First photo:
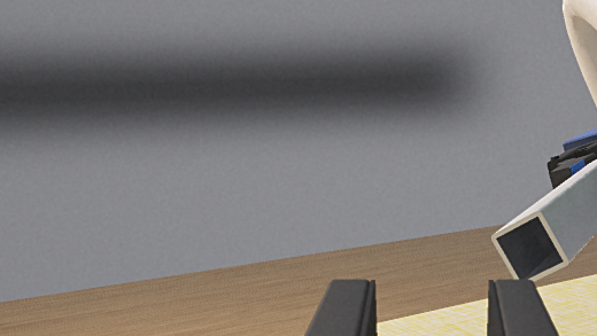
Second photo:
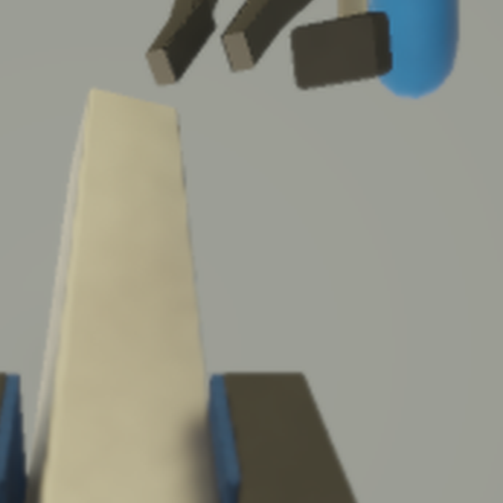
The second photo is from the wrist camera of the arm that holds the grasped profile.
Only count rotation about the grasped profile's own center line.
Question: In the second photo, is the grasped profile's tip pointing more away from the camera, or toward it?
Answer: Away
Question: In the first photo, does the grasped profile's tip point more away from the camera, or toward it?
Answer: Toward
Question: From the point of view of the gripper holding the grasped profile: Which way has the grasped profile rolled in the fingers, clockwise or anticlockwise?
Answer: Clockwise
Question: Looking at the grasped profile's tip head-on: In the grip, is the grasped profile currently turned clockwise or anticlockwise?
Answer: Anticlockwise
